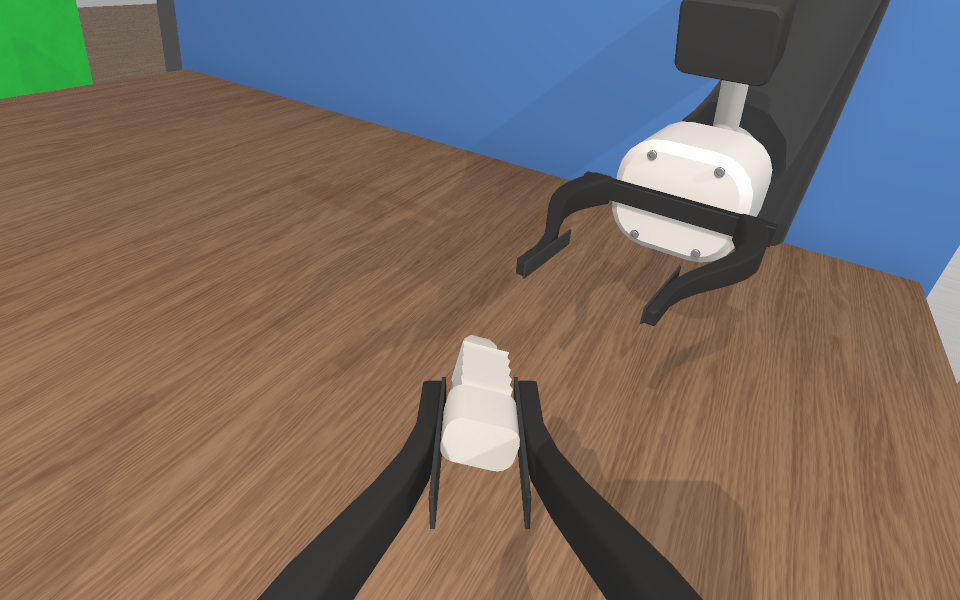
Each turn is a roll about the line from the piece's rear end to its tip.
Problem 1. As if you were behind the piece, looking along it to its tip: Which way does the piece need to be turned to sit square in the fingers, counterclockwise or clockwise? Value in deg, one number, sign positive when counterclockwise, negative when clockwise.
16

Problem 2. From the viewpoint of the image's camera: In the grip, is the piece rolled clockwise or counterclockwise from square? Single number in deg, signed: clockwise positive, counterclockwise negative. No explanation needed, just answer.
16

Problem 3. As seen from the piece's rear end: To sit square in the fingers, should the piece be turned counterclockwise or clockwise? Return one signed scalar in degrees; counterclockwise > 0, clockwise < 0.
16
